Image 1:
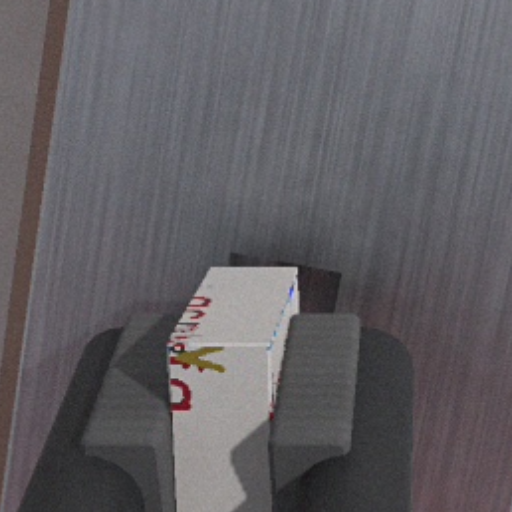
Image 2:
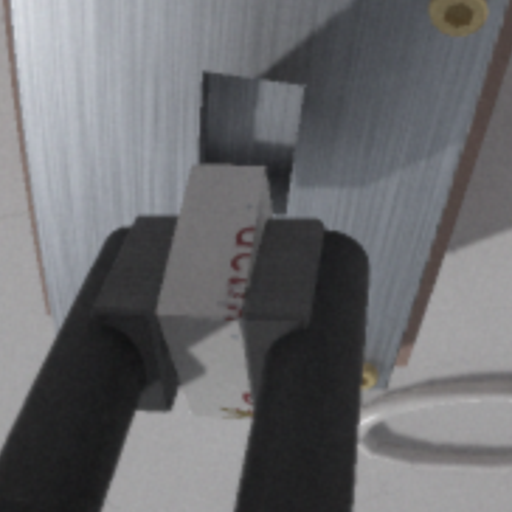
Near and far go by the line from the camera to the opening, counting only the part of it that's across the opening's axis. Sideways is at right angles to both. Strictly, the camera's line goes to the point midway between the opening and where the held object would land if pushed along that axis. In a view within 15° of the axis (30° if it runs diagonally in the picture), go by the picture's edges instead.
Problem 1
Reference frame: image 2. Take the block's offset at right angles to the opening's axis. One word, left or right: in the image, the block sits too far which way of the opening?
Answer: right
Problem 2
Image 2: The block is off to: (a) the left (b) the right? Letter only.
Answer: b
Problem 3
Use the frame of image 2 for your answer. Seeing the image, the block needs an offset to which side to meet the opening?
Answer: The left
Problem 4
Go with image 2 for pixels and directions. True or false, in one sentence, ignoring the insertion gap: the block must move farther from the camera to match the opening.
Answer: False, it must not move farther from the camera.
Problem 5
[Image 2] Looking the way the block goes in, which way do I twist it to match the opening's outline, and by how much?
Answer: Clockwise, 11°
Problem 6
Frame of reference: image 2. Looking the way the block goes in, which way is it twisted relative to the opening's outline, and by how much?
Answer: Counterclockwise, 11°
